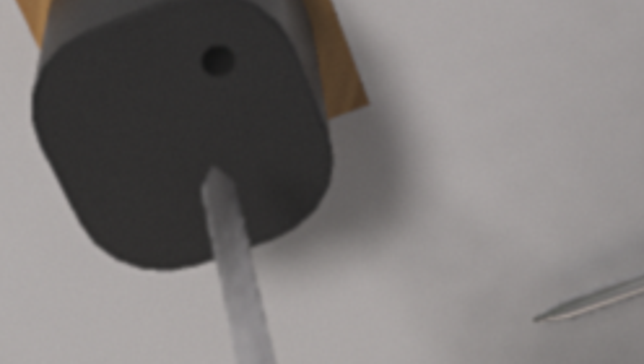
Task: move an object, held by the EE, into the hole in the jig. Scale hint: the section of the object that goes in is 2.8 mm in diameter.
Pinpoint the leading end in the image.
(213, 168)

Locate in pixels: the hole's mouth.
(218, 60)

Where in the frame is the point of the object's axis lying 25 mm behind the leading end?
(246, 316)

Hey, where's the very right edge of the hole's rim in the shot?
(235, 60)

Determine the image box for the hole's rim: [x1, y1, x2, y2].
[200, 44, 235, 76]

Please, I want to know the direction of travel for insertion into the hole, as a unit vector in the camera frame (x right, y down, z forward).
[0.08, -0.59, 0.81]

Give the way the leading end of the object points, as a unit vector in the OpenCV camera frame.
[0.00, -0.55, 0.84]

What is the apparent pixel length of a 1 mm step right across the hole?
11.1

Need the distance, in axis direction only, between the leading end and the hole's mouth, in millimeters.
10.3 mm

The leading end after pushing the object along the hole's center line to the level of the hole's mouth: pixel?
(212, 115)

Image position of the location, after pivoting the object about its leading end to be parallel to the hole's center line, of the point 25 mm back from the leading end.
(217, 330)

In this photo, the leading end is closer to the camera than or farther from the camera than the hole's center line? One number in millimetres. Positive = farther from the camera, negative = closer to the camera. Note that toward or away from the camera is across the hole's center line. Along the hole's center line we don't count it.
5.4

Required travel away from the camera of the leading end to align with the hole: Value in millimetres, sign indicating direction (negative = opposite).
-5.4

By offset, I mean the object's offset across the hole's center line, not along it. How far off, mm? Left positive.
0.6 mm

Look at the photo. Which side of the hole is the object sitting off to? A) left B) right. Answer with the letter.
A

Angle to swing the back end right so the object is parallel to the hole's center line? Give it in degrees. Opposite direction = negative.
-5

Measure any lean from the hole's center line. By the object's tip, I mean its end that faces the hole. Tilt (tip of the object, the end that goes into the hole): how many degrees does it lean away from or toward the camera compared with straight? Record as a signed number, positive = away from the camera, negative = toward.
3°

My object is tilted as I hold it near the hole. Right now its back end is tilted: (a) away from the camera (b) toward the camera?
b
